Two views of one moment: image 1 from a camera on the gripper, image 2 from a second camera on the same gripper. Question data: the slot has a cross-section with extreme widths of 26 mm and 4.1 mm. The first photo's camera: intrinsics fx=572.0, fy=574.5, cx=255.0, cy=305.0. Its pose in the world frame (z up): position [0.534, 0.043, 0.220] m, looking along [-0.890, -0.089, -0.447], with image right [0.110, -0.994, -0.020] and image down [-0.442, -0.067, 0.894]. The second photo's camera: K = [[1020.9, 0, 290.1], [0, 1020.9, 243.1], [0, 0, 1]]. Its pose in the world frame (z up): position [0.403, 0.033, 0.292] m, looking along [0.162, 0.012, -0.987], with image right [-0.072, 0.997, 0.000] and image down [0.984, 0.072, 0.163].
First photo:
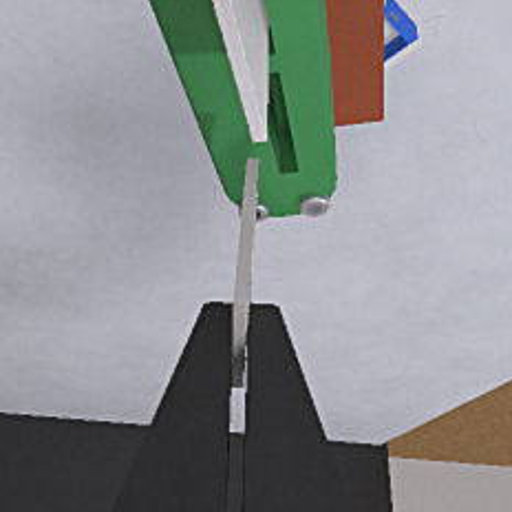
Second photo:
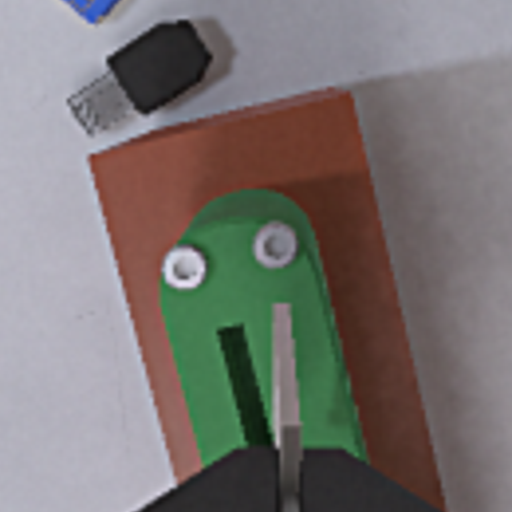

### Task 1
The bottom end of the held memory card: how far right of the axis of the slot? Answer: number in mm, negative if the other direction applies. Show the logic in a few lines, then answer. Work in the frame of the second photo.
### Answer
Leading end at (281, 381), slot at (250, 406)
Gap along the axis ≈ 12.9 mm
Pushed straight in, it lands at (281, 356)
Its miss has a component of 27.7 px right
Scale that way ≈ 6.56 px/mm
Offset = 27.7 / 6.56 = 4.2 mm
So: 4.2
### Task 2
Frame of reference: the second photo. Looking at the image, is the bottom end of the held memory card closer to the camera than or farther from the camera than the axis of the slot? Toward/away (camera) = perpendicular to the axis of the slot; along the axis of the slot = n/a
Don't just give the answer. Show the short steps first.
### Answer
The second photo: leading end at (281, 381), slot at (250, 406)
The first photo: leading end at (250, 209), slot at (279, 128)
Let g be the gap along the axis, d the offset away from the second photo's camera, and s the offset to the right in the second photo
s ≈ 4.2 mm
In the second photo it looks -3.9 mm out along the axis: 0.32 g + 0.95 d - 0.04 s = -3.9
In the first photo it looks 14.6 mm out along the axis: 0.72 g - 0.68 d - 0.11 s = 14.6
Solving: g = 13.1 mm, d = -8.3 mm
So: Closer
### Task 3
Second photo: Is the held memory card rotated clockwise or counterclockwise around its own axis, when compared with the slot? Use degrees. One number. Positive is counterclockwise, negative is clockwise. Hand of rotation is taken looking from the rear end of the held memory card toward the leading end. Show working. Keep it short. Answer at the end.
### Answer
Across its leading end, its midline runs from (273, 381) to (288, 381)
Matched to the slot, that would run from (273, 383) to (288, 379)
So it's rolled about 14° clockwise
So: -14
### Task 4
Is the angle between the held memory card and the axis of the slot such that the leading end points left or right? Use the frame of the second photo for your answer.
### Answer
Left
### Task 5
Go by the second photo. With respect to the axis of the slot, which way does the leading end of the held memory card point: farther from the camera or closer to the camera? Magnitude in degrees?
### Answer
Closer, 11 deg
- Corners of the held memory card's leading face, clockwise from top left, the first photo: (247, 157), (259, 158), (253, 253), (243, 252)
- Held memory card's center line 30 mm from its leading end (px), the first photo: (239, 339)
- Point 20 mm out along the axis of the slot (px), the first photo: (279, 216)
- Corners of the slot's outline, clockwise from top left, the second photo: (216, 329), (242, 323), (283, 482), (257, 488)
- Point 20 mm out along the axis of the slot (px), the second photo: (244, 454)
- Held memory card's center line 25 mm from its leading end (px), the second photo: (287, 484)
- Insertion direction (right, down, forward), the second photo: [0.00, -0.16, 0.99]
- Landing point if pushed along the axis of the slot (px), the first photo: (252, 156)
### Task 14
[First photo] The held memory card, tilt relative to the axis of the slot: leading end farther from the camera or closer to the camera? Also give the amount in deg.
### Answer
Farther, 11 deg
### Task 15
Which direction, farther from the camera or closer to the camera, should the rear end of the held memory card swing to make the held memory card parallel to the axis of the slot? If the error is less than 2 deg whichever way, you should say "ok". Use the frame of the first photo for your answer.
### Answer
Farther
